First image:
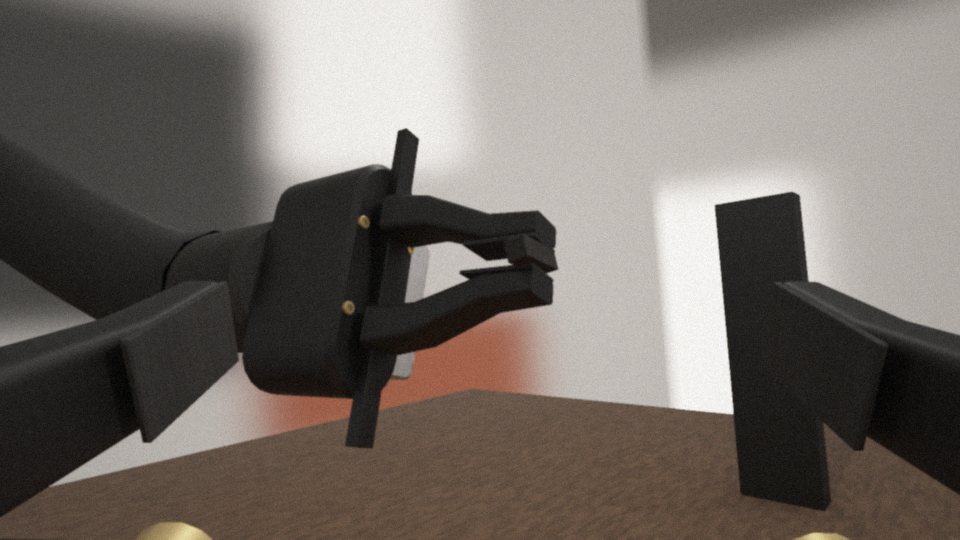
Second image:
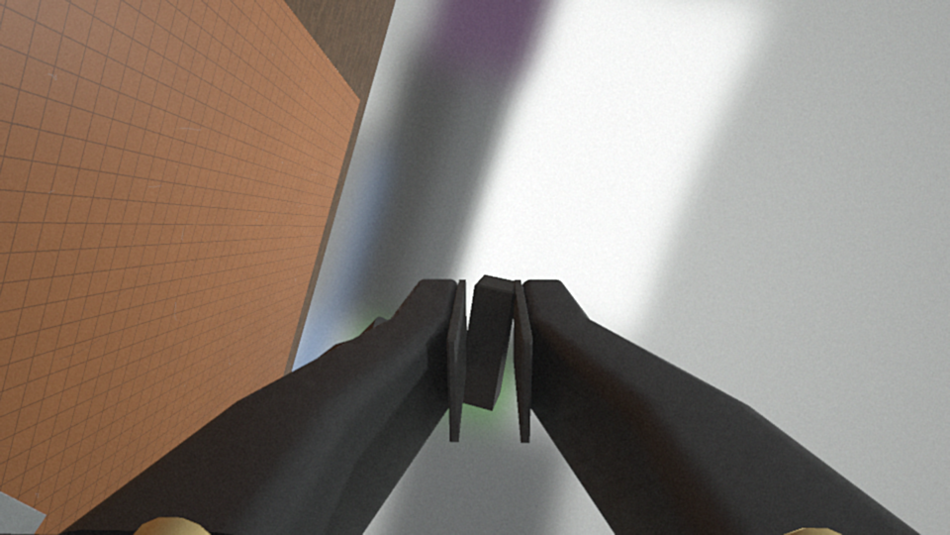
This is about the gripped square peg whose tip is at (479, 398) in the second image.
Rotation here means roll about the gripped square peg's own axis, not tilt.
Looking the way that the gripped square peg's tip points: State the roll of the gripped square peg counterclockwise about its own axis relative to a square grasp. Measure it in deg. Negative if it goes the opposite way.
-13.3
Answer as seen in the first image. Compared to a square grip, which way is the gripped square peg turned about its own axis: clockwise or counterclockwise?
Counterclockwise
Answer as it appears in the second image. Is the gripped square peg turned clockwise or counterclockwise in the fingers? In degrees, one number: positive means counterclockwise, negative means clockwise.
-13.3
